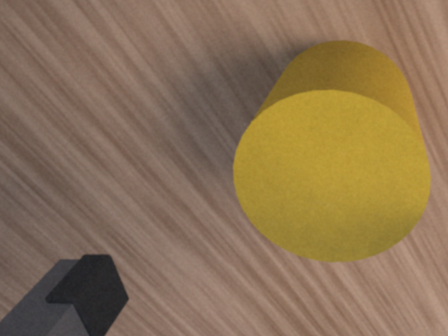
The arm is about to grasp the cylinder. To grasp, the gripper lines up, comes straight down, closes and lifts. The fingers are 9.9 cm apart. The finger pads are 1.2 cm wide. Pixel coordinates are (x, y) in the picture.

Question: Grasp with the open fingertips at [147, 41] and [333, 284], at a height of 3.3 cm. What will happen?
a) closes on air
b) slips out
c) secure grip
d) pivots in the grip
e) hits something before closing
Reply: b
